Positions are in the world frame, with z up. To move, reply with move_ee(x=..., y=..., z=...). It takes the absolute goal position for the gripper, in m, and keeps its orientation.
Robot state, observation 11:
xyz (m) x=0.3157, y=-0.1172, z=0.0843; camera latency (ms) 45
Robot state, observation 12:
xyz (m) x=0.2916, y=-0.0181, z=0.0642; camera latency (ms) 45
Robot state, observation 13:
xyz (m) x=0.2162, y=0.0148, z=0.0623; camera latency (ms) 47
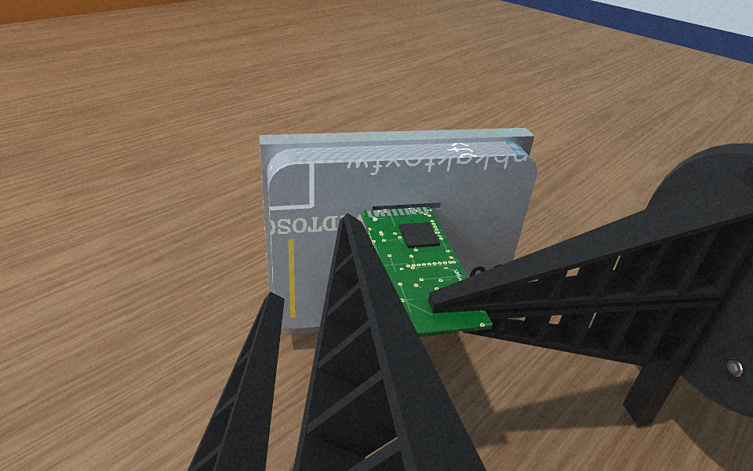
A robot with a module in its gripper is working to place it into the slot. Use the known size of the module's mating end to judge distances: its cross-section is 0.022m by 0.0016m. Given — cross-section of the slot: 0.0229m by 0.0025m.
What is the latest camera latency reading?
47 ms
